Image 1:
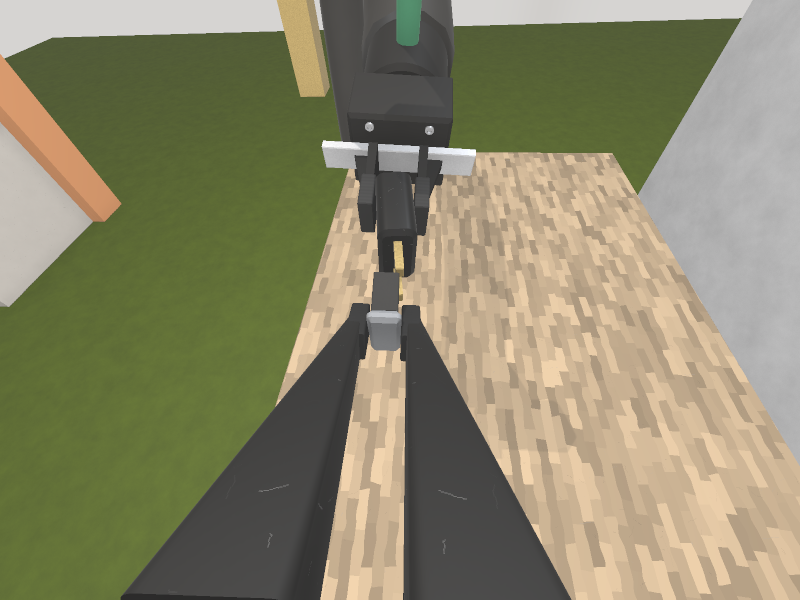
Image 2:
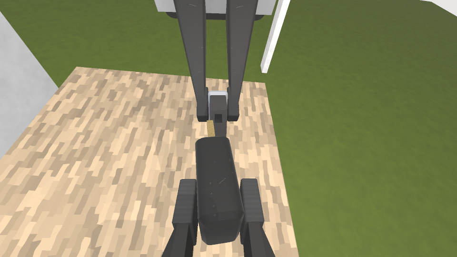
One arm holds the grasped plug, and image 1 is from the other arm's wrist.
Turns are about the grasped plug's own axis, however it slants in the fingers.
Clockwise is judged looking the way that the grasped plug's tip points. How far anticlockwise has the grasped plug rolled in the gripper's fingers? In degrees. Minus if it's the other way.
0
